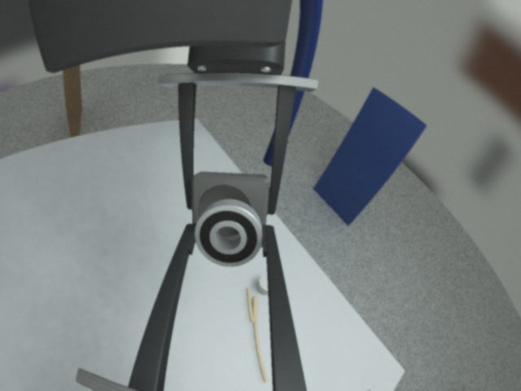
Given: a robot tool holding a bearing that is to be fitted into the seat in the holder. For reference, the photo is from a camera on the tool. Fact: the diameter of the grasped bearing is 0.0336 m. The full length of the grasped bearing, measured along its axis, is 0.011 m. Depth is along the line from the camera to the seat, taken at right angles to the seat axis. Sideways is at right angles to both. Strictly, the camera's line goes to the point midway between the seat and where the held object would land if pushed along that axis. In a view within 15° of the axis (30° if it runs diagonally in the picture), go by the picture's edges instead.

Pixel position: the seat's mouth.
x=224, y=211
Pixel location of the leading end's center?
x=230, y=229
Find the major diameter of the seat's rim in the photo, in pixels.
55 px
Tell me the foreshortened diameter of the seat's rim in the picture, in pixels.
51 px
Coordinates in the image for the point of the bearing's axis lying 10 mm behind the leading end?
x=228, y=237
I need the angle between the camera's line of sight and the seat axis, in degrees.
20 deg
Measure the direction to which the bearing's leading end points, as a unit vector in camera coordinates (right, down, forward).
[-0.03, -0.24, 0.97]
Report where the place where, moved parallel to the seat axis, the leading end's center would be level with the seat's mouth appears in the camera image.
x=233, y=217
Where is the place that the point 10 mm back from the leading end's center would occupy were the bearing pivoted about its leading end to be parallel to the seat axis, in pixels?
x=227, y=237
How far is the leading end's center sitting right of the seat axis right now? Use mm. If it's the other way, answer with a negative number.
+6.6
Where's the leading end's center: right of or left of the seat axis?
Right
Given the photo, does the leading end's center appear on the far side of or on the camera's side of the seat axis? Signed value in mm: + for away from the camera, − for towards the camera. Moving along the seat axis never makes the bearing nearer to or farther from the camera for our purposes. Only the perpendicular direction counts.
+1.2
